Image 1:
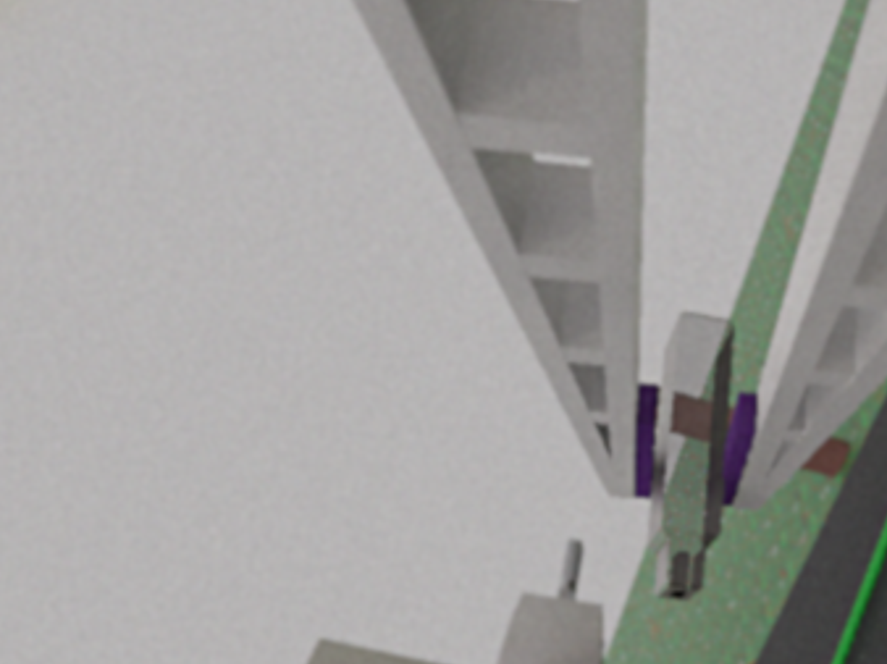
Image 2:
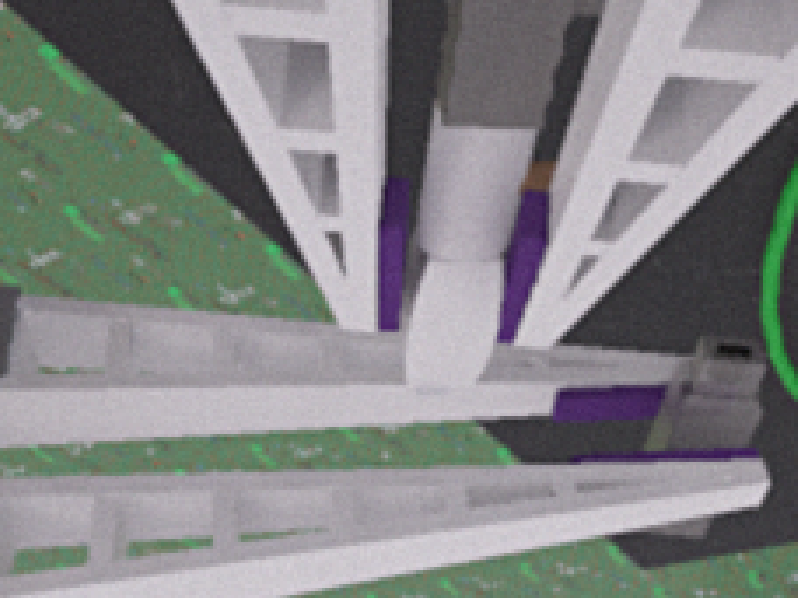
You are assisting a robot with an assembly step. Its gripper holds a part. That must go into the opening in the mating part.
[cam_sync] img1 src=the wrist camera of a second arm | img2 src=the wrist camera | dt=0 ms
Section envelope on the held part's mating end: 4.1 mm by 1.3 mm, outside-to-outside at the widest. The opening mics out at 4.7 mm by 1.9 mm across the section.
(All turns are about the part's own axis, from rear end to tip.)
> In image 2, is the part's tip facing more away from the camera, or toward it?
Away
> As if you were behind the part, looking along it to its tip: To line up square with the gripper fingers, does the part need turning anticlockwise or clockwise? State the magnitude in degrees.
Clockwise, 9°
